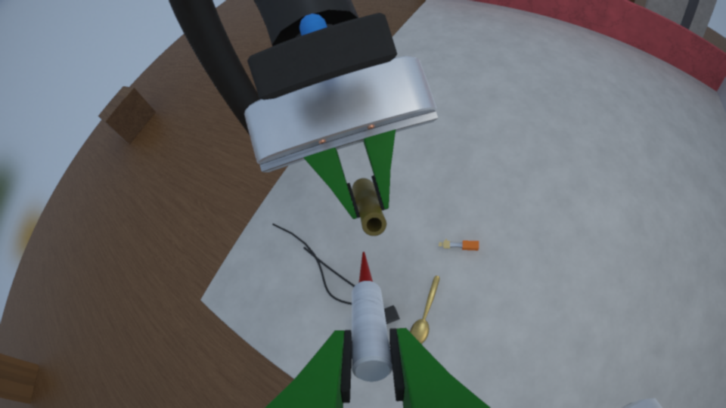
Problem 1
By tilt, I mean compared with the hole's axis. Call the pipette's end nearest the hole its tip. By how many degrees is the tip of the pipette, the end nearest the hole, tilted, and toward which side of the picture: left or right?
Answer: 2° to the right

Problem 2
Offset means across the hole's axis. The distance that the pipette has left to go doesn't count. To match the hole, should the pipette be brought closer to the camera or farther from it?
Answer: Closer

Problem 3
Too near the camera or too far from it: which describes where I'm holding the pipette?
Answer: Too far from it.

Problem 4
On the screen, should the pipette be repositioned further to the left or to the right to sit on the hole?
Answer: It should be repositioned further to the right.

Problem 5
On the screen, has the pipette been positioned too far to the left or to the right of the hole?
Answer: It has been positioned too far to the left.
